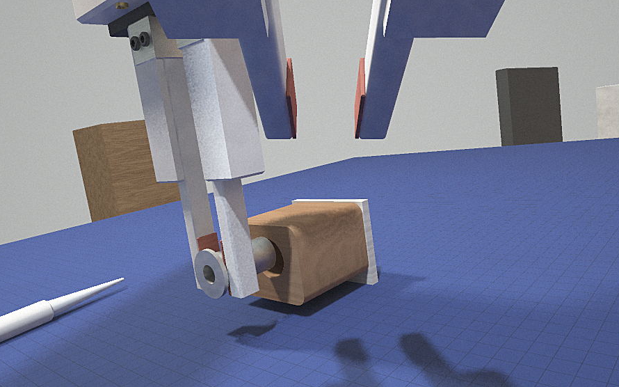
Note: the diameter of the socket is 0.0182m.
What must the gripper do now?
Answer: Shift the held insert 3 mm down in the image and 2 mm farther from the camera. Then guide it straight in.
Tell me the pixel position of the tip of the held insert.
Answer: [264, 252]
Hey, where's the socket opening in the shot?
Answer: [269, 258]
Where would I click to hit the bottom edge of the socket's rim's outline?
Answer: [276, 276]
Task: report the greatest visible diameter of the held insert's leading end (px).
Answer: 34 px
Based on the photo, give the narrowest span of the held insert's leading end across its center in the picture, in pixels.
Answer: 21 px
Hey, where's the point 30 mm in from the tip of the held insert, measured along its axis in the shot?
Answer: [211, 273]
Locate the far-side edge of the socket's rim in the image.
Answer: [258, 262]
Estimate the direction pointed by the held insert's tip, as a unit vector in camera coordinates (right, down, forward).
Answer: [0.67, -0.20, 0.72]
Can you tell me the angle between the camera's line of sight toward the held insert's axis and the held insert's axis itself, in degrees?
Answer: 52°
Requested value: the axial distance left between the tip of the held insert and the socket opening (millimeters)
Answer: 3 mm
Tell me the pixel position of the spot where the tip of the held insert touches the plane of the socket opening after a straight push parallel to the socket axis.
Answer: [268, 251]
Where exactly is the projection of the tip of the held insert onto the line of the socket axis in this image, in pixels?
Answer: [265, 260]
